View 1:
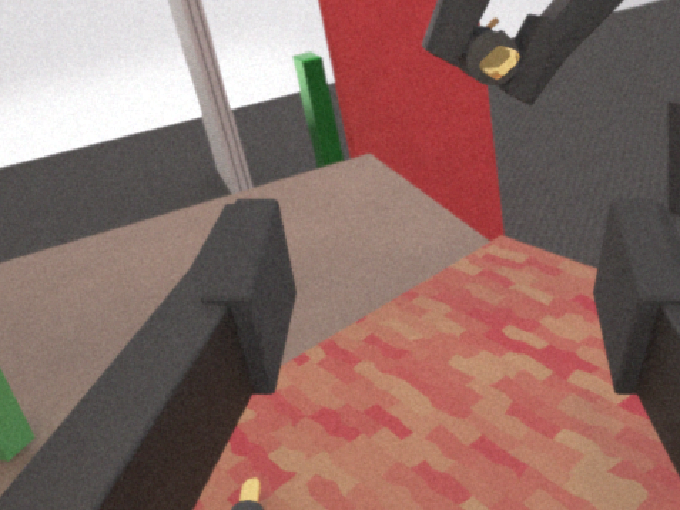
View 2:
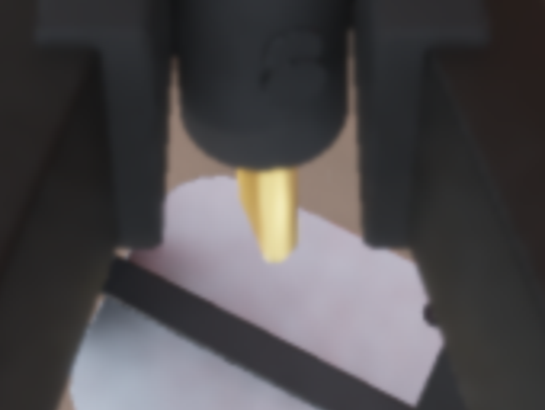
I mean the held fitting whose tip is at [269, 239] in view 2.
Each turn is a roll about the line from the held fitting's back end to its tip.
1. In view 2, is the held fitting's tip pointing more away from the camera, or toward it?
Away
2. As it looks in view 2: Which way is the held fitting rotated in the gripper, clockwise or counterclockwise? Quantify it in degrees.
Counterclockwise, 20 deg
